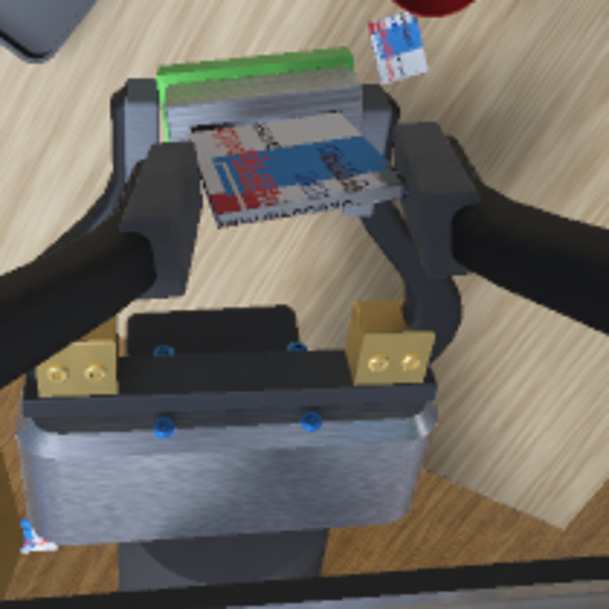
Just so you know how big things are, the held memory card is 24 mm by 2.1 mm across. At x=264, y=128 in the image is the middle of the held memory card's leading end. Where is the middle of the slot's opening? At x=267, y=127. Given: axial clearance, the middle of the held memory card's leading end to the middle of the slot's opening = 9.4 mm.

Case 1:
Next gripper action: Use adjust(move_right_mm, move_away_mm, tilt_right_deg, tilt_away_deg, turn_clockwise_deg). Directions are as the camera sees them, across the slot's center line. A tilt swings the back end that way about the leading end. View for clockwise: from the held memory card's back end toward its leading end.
adjust(0.4, 3.0, -6, -1, 0)
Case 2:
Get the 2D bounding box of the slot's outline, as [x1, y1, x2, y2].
[190, 109, 342, 145]
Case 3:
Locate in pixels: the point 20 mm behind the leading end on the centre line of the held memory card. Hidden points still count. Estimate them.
x=293, y=172
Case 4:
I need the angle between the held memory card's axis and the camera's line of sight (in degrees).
20
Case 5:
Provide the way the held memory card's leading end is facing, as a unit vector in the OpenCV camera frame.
[-0.23, -0.36, 0.90]
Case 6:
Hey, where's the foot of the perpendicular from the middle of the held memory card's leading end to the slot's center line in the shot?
x=272, y=145
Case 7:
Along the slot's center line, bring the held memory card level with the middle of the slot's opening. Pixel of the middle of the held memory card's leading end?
x=259, y=111
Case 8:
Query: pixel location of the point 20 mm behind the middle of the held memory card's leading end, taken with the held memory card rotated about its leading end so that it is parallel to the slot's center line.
x=277, y=174
